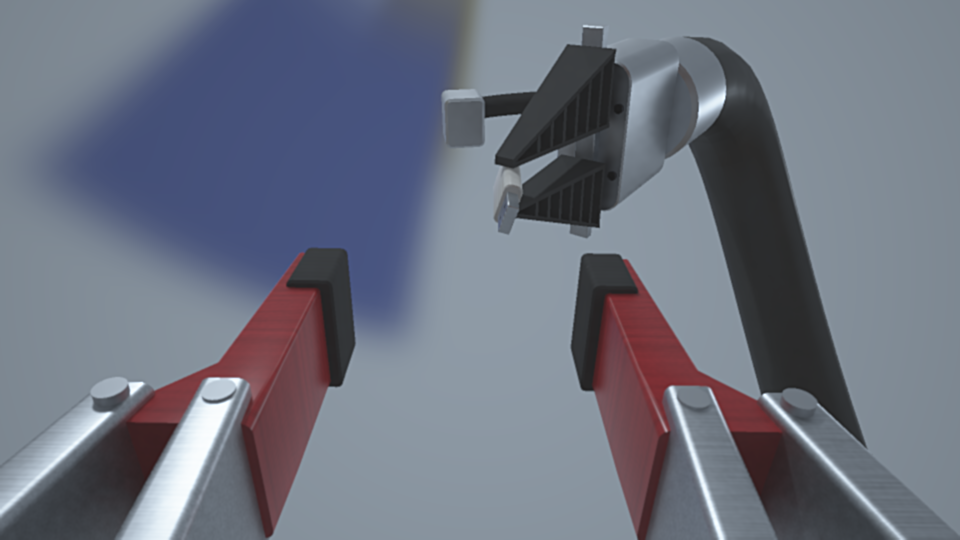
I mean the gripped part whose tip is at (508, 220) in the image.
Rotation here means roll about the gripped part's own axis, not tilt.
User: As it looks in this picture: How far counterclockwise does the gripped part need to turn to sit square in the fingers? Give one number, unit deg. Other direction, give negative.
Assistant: 18
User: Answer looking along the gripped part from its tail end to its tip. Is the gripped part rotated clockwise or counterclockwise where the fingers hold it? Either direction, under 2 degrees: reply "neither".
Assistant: counterclockwise
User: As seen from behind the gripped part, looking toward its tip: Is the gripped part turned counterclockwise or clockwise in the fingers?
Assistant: counterclockwise
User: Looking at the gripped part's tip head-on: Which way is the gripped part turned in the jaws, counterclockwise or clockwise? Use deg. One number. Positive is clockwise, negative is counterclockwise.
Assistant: 18
